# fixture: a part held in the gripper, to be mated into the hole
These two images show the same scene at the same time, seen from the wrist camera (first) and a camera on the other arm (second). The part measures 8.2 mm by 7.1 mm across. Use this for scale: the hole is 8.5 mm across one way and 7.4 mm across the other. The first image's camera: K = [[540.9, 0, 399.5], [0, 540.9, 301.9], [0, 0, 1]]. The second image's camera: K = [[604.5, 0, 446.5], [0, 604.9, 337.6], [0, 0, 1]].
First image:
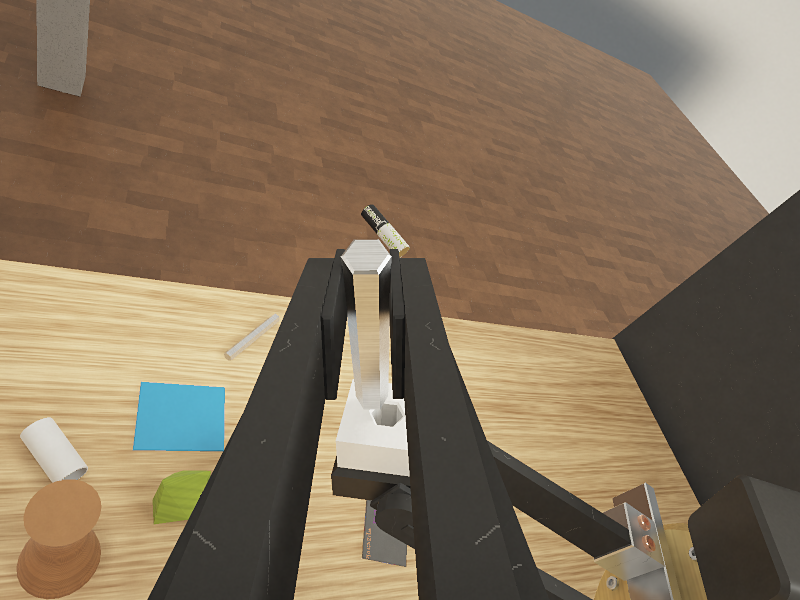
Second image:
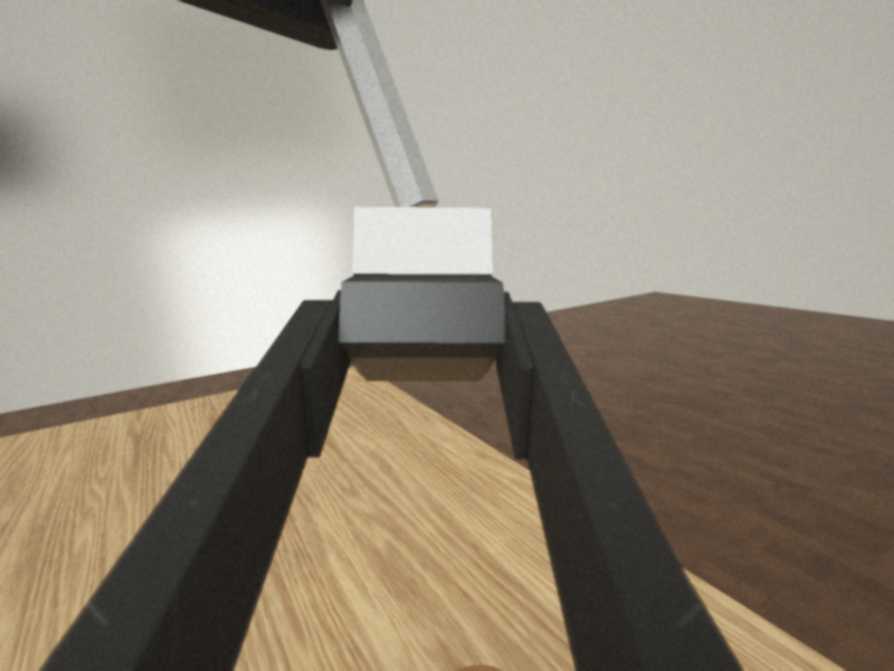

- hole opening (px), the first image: (387, 413)
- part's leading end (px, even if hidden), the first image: (372, 397)
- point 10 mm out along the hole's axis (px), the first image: (387, 387)
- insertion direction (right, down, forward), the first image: [-0.03, 0.78, 0.62]
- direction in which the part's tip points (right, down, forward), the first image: [-0.03, 0.53, 0.85]
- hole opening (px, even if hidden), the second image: (422, 236)
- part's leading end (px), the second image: (419, 212)
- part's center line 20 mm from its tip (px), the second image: (385, 118)
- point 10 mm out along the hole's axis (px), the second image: (423, 184)
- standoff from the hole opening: 6 mm
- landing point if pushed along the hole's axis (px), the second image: (419, 244)
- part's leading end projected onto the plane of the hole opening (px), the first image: (372, 413)

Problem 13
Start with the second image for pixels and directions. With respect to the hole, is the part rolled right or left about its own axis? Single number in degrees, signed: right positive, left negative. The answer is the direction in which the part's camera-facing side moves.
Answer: 9

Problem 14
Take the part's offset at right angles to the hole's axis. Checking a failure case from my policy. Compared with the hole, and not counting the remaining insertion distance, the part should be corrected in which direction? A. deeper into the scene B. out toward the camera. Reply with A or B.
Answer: B

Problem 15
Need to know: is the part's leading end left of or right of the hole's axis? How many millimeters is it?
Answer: 1 mm left

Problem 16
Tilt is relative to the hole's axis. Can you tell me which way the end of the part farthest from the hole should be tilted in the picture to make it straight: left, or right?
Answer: Right

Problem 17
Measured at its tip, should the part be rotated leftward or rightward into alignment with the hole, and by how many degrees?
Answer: Leftward, 19°

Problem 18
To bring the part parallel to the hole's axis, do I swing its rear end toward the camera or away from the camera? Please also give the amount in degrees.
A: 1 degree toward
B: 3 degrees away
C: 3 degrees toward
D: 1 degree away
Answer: B

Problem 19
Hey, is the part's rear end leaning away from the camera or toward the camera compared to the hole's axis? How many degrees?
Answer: 3 degrees toward
